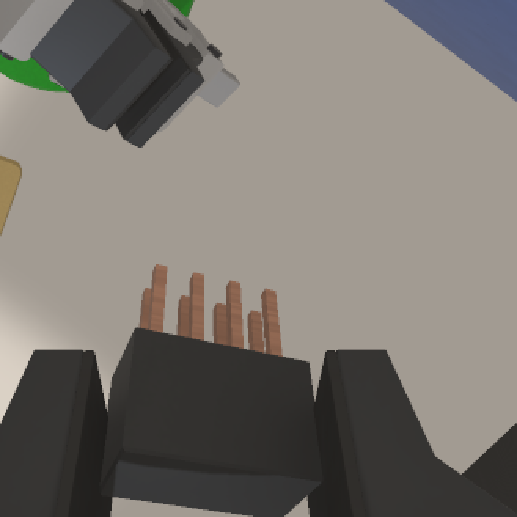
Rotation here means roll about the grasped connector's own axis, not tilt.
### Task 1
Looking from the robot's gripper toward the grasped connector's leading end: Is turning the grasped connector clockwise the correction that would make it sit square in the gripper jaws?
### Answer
no
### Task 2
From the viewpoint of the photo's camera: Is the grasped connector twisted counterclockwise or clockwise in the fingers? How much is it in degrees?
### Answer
clockwise, 19 degrees
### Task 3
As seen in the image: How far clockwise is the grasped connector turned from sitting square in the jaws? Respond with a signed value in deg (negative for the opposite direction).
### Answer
+19
